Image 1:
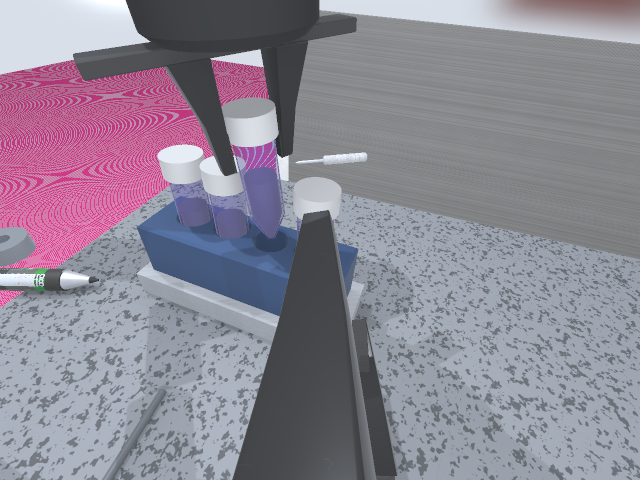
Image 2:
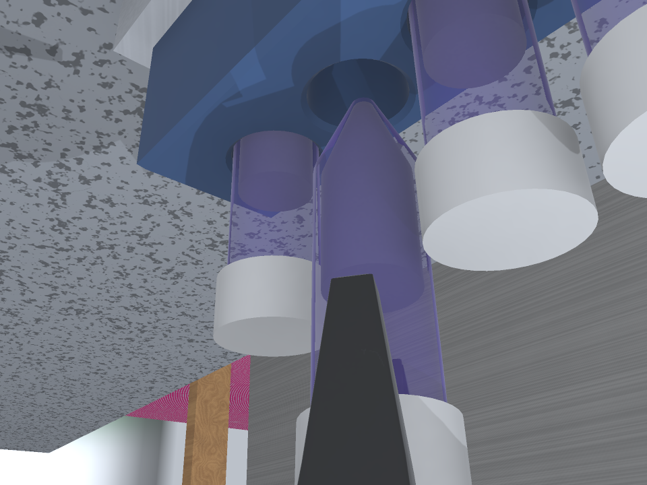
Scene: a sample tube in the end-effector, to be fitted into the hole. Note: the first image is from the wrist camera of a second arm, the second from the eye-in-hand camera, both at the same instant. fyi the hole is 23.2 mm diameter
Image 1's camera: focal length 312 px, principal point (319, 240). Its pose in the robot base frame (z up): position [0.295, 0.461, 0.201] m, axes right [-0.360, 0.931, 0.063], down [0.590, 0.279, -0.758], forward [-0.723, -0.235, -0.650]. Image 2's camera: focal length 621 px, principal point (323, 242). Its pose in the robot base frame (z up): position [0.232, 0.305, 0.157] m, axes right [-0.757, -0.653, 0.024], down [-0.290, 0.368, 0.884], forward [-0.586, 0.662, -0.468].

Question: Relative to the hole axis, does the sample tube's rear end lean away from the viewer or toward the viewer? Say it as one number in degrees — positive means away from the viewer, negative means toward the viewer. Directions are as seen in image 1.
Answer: -3
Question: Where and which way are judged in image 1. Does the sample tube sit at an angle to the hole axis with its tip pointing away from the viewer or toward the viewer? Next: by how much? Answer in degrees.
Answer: 3 deg away
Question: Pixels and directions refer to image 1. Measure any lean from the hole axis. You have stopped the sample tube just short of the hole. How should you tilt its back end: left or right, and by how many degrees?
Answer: Right, 6°
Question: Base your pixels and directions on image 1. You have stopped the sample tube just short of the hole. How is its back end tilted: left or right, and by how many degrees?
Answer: Left, 6°
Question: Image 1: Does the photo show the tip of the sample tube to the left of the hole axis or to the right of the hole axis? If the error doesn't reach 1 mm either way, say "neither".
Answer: neither
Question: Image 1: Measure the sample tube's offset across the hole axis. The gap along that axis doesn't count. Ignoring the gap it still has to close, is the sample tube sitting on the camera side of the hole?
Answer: No
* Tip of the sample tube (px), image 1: (271, 236)
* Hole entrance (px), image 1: (271, 239)
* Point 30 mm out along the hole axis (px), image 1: (269, 201)
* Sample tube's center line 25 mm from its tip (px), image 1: (266, 206)
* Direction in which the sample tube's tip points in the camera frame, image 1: [0.03, 0.72, 0.69]
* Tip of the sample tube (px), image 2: (363, 106)
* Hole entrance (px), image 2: (358, 100)
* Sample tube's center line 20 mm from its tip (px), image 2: (366, 175)
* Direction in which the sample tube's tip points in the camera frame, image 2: [0.00, -0.83, 0.56]
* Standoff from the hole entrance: 0.002 m
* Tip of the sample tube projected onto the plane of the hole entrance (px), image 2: (362, 101)
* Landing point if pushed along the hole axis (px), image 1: (271, 238)
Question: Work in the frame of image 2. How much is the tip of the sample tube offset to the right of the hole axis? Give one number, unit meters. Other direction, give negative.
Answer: 0.001
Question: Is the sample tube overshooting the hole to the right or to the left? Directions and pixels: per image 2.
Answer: right
